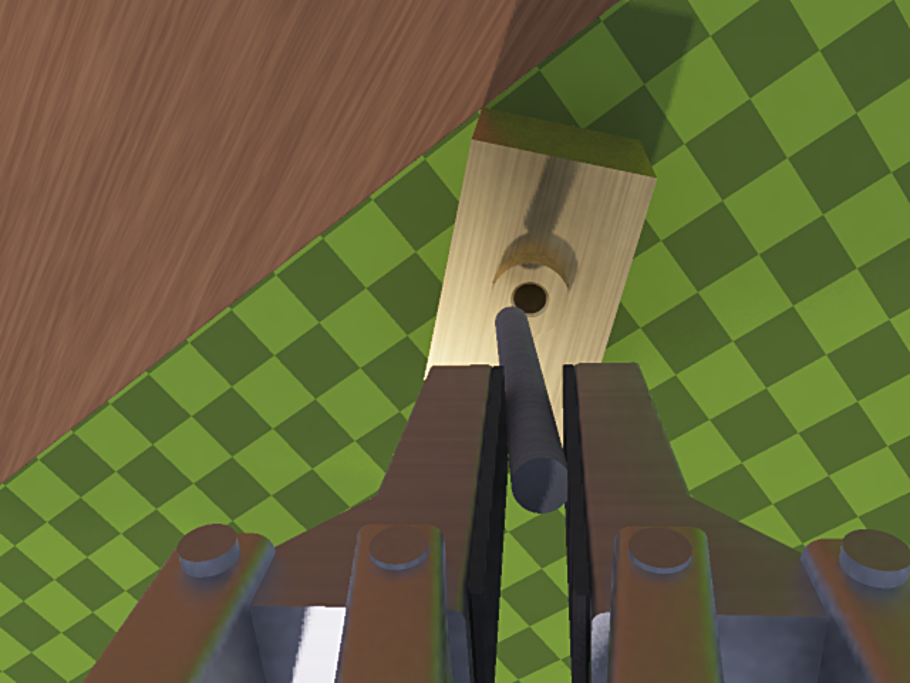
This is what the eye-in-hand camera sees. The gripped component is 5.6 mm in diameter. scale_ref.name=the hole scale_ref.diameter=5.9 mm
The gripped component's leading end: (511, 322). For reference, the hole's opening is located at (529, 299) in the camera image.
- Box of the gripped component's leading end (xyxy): [494, 306, 528, 338]
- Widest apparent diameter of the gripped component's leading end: 33 px
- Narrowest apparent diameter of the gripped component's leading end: 32 px
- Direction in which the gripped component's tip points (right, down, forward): [0.02, -0.25, 0.97]
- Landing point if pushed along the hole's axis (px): (513, 298)
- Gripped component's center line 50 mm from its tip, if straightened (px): (496, 507)

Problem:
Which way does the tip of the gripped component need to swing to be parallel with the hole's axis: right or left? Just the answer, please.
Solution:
Right

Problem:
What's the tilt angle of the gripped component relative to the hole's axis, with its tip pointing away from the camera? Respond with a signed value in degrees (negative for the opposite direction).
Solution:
+11.8

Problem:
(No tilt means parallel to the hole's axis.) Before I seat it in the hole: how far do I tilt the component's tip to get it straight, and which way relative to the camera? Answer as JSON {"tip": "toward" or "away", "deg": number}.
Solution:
{"tip": "toward", "deg": 11.8}

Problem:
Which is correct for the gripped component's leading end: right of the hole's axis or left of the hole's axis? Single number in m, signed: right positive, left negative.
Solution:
-0.003
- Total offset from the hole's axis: 0.003 m
